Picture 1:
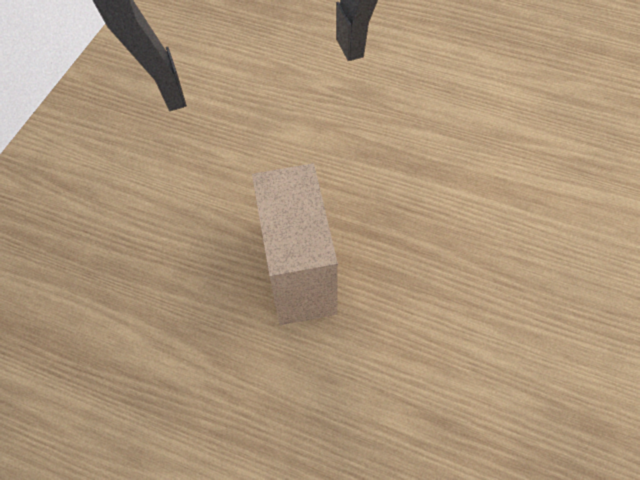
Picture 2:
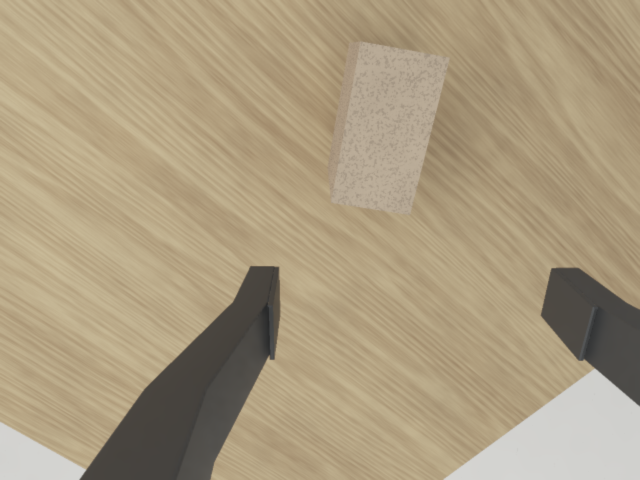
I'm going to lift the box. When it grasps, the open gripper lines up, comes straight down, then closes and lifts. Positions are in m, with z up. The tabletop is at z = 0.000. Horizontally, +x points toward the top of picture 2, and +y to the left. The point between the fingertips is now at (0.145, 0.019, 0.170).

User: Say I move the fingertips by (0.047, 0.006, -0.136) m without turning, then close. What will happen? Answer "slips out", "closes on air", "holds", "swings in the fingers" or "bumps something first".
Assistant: holds

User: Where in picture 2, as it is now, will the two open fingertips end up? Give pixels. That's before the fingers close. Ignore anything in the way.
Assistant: (283, 103) and (442, 105)
